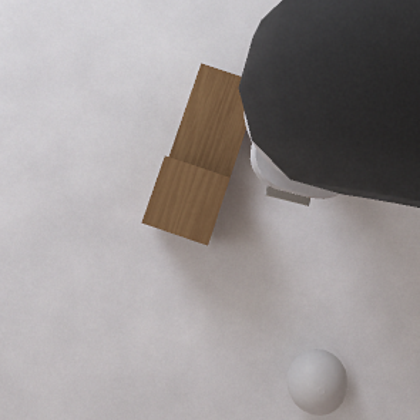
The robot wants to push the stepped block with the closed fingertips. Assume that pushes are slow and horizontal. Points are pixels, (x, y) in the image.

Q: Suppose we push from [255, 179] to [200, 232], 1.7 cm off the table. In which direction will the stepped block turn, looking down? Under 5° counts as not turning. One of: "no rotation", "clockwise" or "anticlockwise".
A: clockwise
